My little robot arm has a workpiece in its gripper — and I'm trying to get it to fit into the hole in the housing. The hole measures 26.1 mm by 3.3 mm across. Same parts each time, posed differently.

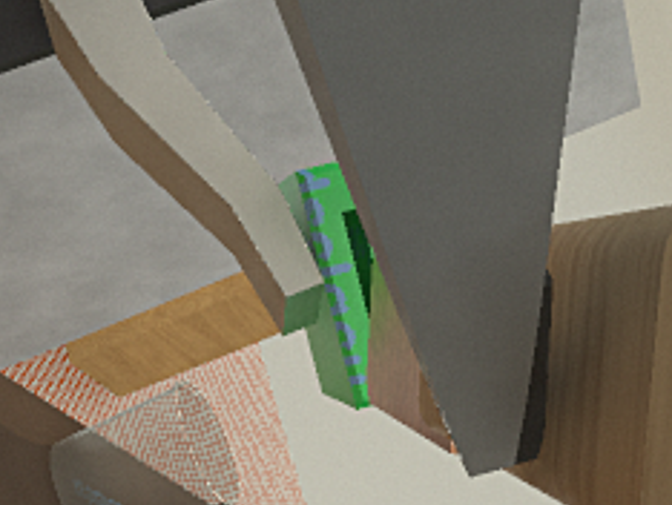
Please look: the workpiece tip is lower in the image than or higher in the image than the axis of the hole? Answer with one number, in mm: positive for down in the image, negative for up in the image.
+6

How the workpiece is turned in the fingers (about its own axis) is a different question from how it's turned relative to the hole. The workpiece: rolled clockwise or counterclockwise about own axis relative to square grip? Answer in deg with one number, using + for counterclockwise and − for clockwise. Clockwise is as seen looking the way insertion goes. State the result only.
-18

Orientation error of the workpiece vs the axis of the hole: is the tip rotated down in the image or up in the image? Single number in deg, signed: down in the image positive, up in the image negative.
-1

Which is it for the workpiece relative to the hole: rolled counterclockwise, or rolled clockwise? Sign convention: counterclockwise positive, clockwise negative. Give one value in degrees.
-18
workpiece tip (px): [371, 322]

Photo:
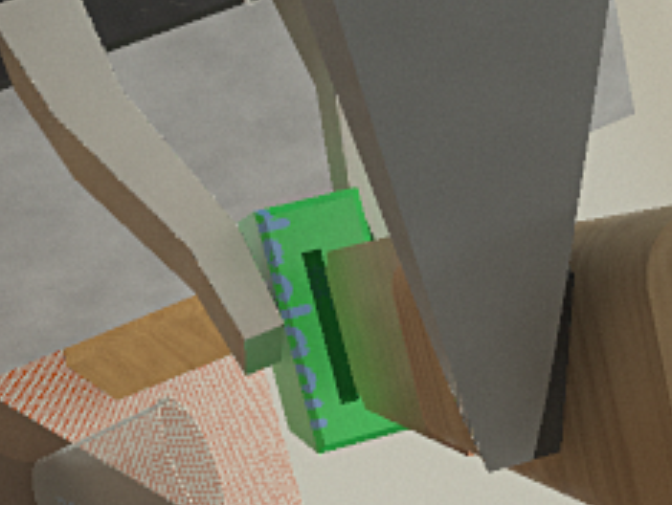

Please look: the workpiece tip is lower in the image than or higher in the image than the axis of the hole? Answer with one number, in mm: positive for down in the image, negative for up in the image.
0

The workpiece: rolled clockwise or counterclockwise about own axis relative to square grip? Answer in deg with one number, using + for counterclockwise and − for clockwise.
0

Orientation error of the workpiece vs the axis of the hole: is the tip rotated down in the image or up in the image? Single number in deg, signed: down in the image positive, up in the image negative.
0

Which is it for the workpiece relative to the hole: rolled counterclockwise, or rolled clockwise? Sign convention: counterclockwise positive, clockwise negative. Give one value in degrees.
0
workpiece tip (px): [343, 329]

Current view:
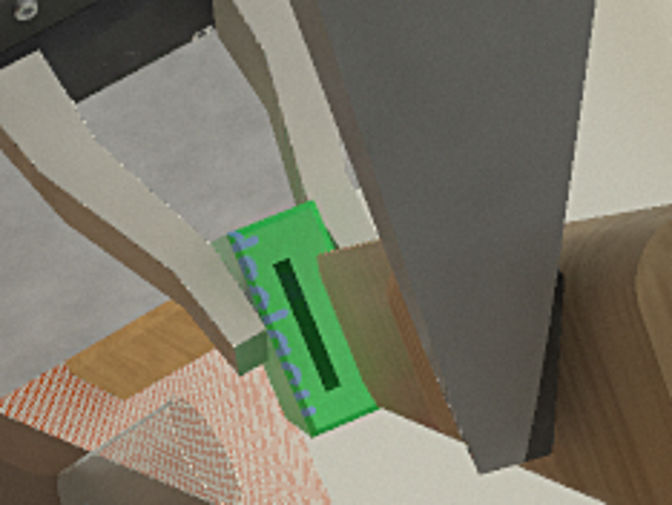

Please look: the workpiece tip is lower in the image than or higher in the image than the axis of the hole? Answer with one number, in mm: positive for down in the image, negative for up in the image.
0

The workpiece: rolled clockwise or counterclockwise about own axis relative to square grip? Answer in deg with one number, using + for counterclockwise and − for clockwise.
+8

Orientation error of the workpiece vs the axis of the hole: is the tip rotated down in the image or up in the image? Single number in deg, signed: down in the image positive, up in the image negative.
0

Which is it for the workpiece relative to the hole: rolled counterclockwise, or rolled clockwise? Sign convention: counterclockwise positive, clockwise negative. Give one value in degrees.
0
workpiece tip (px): [344, 328]

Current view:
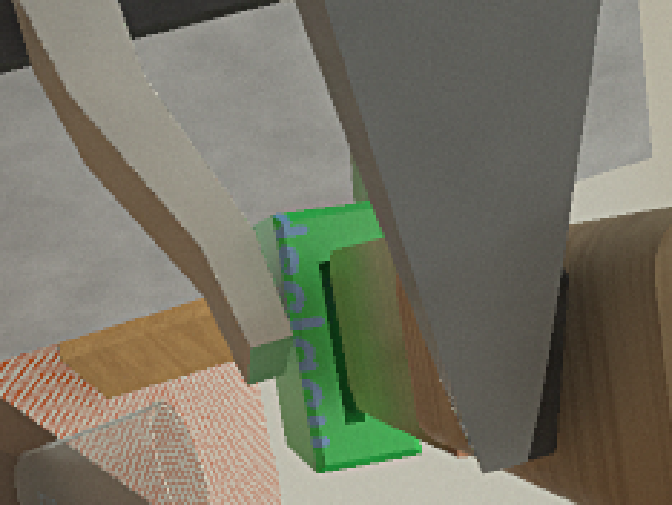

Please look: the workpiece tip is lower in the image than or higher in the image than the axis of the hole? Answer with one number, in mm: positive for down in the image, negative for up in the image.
-2

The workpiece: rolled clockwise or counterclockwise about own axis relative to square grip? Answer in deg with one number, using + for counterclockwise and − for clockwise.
-5

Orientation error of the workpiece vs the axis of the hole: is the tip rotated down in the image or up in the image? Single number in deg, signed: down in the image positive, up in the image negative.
0

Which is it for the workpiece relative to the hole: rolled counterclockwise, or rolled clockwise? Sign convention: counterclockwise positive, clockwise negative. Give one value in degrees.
0
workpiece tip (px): [342, 329]

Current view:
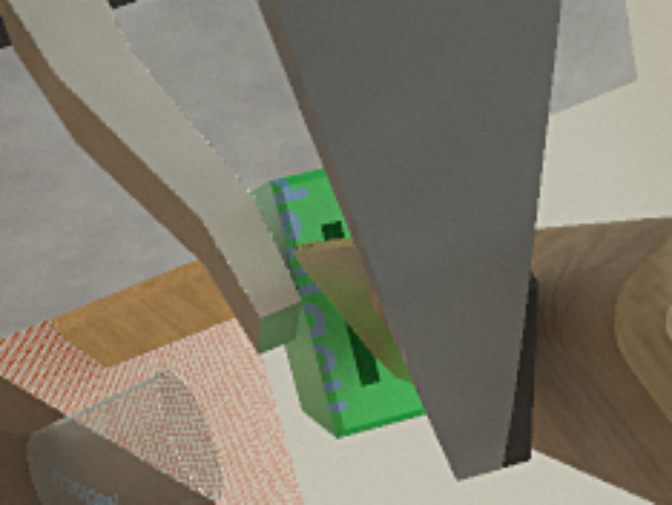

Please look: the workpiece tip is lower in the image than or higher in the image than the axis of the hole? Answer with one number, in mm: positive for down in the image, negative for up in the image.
+1

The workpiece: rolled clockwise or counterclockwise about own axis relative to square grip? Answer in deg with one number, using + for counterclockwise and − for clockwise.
+25

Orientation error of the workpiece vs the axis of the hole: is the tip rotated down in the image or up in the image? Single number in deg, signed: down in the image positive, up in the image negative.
0

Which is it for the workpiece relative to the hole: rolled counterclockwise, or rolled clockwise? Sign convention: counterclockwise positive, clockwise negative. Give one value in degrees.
+25
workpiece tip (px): [340, 310]

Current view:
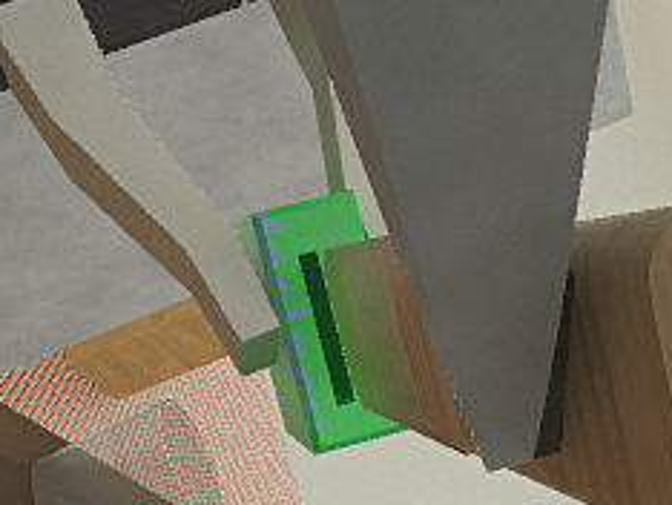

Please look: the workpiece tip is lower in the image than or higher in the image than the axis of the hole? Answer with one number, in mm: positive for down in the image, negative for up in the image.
-1

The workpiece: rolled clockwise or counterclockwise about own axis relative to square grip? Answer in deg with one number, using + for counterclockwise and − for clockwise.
0

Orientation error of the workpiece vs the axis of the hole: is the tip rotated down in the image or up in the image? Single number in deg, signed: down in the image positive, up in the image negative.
0

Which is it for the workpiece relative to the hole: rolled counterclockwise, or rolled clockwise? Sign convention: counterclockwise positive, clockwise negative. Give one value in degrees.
0
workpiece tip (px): [340, 327]

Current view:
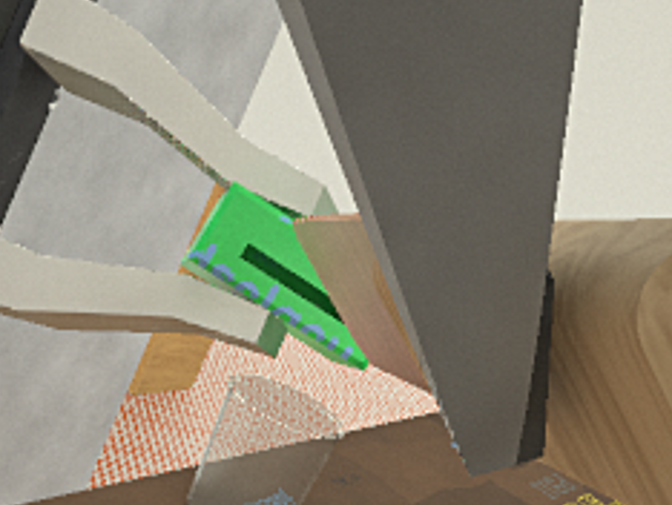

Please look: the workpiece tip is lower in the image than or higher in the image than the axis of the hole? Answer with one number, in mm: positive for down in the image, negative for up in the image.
+1

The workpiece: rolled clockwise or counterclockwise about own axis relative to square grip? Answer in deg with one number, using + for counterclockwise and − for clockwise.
+16

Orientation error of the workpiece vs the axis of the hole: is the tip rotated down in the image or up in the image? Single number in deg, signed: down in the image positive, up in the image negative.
-3

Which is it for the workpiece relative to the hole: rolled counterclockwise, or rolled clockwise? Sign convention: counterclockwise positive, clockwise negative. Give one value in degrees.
-28
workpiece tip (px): [328, 289]
